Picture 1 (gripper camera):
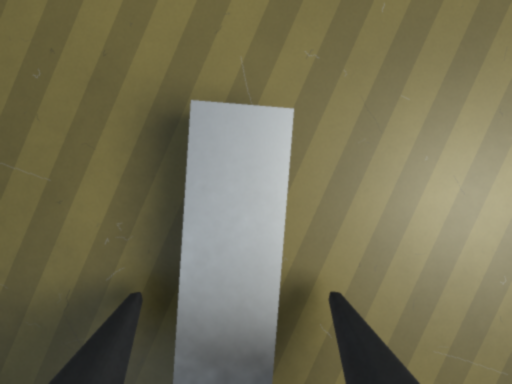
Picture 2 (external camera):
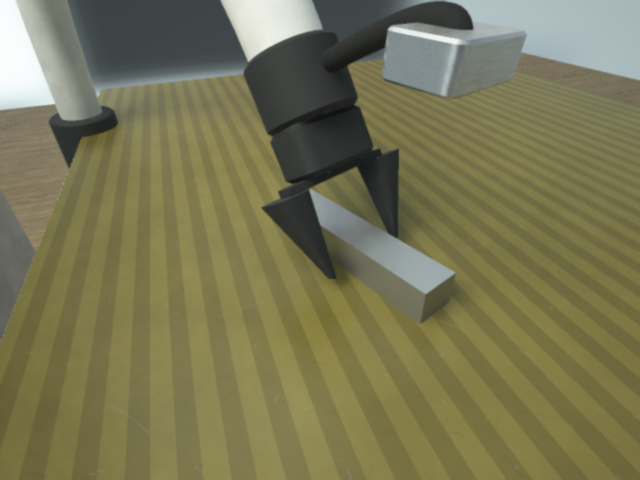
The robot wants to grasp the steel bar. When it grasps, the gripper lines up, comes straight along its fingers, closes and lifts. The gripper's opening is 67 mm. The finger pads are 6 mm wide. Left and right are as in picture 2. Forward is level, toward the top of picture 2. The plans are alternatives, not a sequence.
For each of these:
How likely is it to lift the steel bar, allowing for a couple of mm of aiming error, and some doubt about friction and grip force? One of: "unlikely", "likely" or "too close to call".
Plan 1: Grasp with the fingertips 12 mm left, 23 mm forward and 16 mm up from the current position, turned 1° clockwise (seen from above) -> too close to call
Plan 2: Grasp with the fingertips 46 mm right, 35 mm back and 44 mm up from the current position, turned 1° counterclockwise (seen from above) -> unlikely
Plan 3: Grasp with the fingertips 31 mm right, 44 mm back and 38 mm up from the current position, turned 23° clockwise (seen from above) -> unlikely
